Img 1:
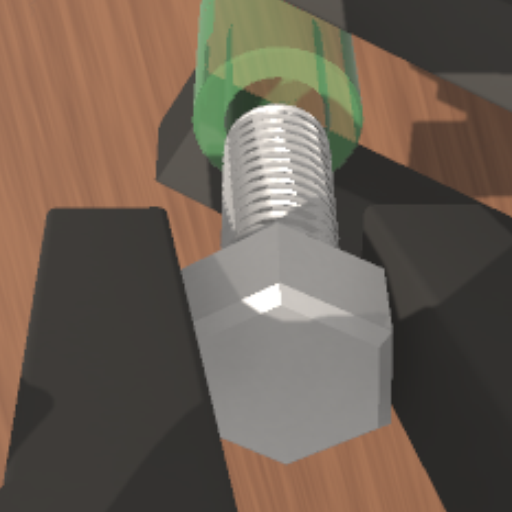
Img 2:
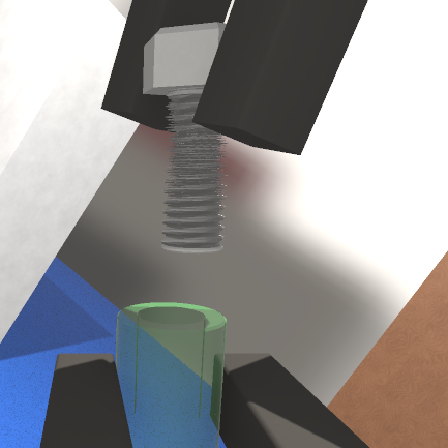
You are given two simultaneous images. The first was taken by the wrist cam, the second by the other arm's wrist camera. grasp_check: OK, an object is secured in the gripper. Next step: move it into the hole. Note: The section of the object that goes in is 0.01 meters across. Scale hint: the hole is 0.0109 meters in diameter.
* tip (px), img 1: (276, 145)
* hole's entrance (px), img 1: (277, 122)
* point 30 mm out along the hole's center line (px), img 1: (285, 316)
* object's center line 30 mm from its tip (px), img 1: (282, 367)
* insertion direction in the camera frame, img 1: [0.12, -0.51, 0.85]
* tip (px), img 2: (191, 249)
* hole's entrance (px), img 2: (171, 315)
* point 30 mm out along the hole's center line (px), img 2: (179, 120)
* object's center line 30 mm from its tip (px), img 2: (201, 49)
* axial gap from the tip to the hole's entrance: 10.3 mm
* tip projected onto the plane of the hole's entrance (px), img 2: (188, 311)
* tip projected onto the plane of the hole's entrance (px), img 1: (274, 89)
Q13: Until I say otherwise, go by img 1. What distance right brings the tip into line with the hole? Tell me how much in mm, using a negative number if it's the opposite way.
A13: 0.1
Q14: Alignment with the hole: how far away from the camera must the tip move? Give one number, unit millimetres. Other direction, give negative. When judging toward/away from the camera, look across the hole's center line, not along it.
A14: 4.0
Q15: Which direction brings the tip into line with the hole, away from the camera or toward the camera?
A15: away
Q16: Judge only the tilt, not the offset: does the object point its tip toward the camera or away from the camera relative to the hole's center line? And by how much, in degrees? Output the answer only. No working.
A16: 0°
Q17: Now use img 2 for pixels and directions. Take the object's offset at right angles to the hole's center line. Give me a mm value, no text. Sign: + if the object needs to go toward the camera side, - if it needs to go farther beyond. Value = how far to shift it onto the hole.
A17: 2.8
